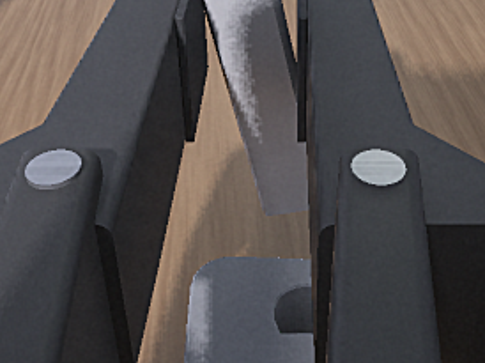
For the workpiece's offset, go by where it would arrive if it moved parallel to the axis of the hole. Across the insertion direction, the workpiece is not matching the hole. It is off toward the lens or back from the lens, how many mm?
Back from the lens, 15 mm.
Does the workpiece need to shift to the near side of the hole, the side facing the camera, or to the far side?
near
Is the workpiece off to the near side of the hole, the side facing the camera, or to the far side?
far
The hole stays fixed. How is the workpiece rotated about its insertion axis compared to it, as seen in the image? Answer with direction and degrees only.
clockwise 2.7 degrees
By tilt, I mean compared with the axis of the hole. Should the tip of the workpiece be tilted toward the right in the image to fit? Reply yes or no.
no
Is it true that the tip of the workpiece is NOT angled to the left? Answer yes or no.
yes
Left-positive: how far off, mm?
6 mm
